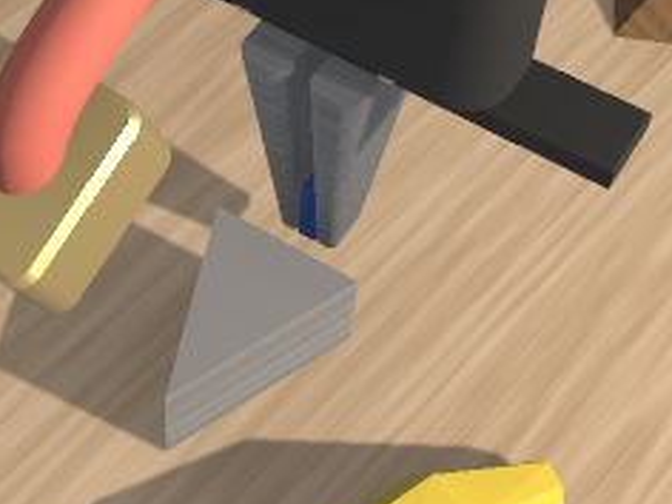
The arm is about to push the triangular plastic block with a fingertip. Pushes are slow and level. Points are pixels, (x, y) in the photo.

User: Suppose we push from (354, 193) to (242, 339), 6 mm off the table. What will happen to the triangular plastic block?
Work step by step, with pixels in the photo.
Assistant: In the photo, it goes mostly down.
The center of mass is at (246, 321). Projected to the push's height, it's at (245, 335).
The push's line passes through the center of mass.
Pushing down, through the center of mass, slides it with almost no turn.
Answer: It slides along with almost no turn.
